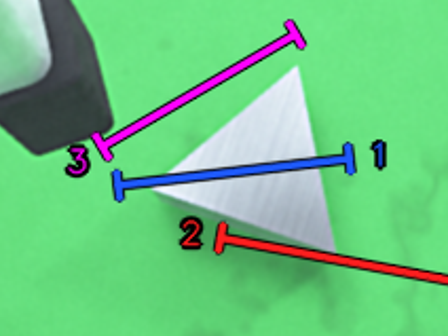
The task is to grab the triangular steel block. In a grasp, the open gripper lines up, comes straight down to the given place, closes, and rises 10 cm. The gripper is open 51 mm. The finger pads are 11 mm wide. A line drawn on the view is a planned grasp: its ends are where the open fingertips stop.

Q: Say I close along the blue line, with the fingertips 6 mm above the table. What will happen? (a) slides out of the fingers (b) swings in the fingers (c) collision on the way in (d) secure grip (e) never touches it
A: d
